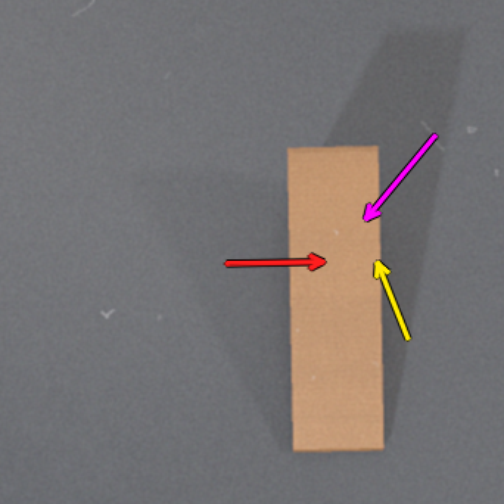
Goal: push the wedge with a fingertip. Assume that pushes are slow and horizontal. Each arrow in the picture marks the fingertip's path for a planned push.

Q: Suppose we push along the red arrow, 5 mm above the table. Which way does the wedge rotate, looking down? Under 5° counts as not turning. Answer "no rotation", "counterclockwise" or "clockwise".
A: clockwise
